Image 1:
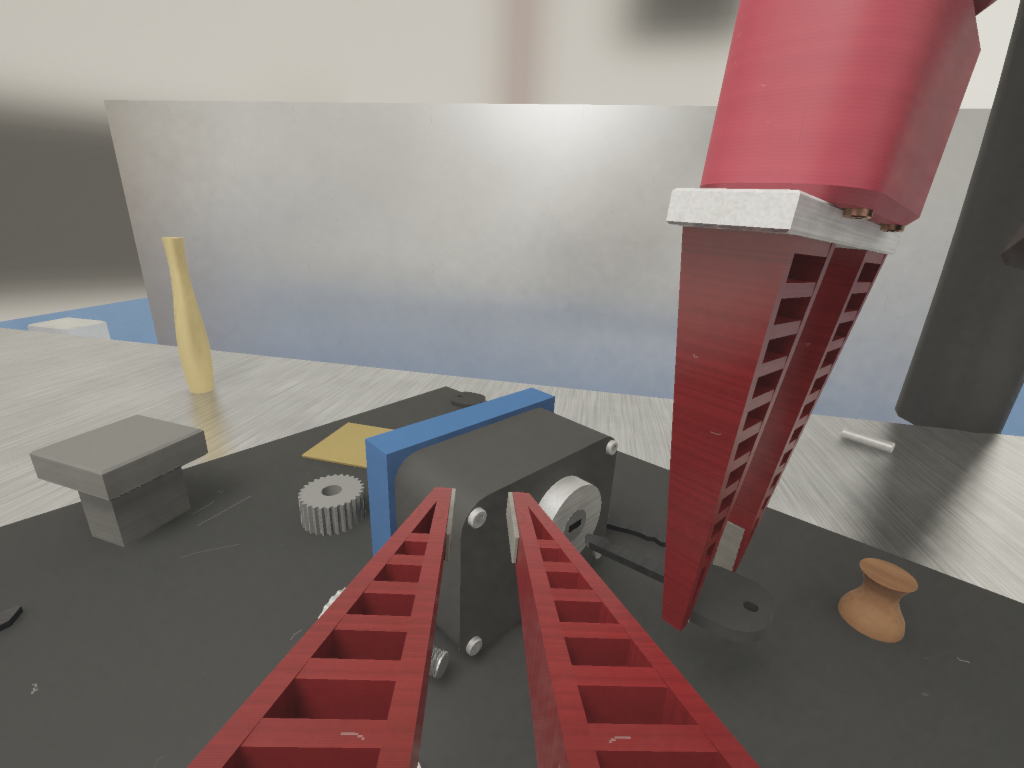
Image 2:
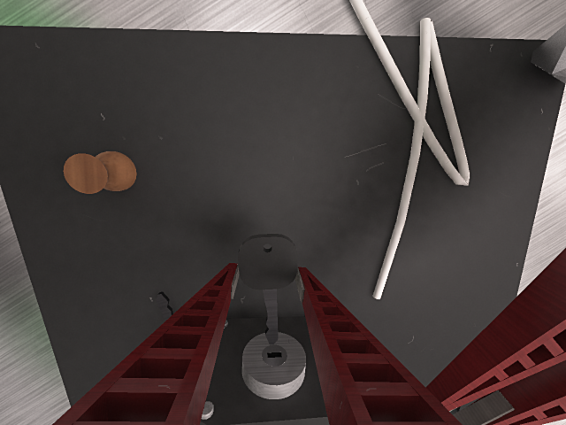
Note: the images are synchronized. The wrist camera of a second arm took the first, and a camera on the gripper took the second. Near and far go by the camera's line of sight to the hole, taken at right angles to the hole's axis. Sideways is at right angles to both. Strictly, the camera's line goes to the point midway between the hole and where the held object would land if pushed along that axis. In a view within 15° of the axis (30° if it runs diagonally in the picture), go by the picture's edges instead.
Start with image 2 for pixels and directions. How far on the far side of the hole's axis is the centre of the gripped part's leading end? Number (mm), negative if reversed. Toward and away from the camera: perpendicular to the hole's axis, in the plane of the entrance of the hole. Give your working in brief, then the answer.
Image 2: tip at (271, 342), hole at (274, 355)
Image 1: tip at (586, 537), hole at (574, 525)
Let g be the gap along the axis, d the offset away from image 2's camera, and s the offset to the right in image 2
s ≈ -1.8 mm
In image 2 it looks 5.2 mm out along the axis: 0.71 g + 0.7 d + 0.01 s = 5.2
In image 1 it looks 1.5 mm across the axis (down is positive): 0.83 d + 0.56 s = 1.5
Solving: g = 4.4 mm, d = 3.0 mm
So: 3.0

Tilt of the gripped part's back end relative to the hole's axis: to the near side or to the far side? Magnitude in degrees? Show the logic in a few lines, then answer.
If it were straight, the gripped part would be seen about 48° from end-on
It's seen about 43° from end-on
Its back end leans 48 - 43 = 5° to the near side, so its tip points to the far side
So: 5 degrees to the near side

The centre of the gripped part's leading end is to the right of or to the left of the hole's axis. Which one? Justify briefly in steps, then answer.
Tip at (271, 342), hole at (274, 355)
Gap along the axis ≈ 4.3 mm
Pushed straight in, it lands at (271, 349)
Its miss has a component of 3.7 px left
Scale that way ≈ 2.01 px/mm
Offset = 3.7 / 2.01 = 1.8 mm
So: left
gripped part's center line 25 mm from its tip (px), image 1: (654, 568)
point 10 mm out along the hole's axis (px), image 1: (598, 539)
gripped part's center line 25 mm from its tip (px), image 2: (269, 300)
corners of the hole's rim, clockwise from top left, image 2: (267, 352), (281, 352), (282, 357), (267, 357)
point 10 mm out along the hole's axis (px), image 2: (275, 337)
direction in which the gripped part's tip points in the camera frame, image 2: [0.02, 0.95, 0.30]
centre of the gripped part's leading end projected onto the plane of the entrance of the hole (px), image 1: (576, 531)
